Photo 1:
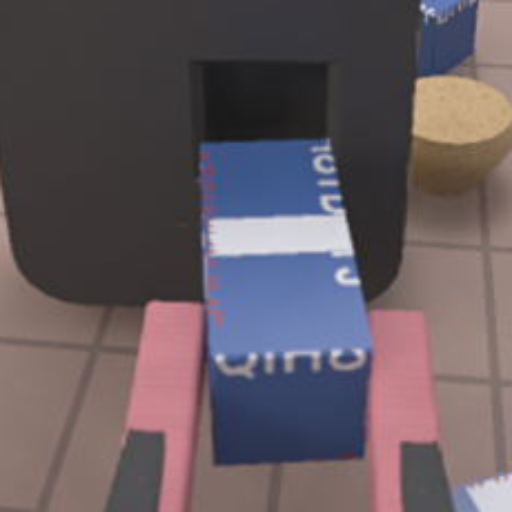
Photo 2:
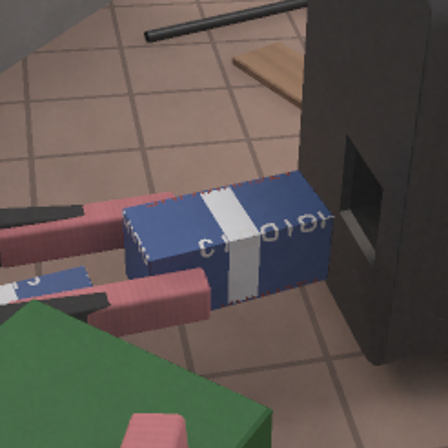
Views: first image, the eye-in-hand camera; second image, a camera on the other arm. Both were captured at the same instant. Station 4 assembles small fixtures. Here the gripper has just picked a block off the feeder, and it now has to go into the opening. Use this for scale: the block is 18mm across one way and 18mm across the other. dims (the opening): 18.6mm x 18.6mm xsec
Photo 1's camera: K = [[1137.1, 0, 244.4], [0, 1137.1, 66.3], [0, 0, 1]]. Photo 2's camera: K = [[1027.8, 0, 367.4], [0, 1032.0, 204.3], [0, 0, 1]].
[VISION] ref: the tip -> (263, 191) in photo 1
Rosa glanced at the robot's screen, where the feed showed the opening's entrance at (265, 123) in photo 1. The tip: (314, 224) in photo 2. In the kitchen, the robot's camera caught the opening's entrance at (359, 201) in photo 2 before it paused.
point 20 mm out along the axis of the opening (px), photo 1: (260, 207)
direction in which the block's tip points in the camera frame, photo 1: [-0.06, -0.52, 0.85]
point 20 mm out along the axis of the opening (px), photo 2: (275, 214)
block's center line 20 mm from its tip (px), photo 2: (230, 244)
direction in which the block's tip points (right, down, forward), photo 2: [0.88, -0.21, 0.42]
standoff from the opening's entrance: 11 mm
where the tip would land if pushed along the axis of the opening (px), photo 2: (358, 216)
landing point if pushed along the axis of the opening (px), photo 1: (265, 147)

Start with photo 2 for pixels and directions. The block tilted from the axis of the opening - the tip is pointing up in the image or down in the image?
up

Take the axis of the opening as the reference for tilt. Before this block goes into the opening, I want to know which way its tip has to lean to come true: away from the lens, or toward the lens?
Toward the lens

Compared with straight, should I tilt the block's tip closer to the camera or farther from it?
Closer to the camera.

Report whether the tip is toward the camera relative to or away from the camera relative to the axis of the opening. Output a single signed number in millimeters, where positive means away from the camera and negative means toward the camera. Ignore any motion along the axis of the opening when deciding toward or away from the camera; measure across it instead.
+3

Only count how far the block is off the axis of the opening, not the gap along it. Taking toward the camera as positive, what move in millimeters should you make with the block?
3 mm
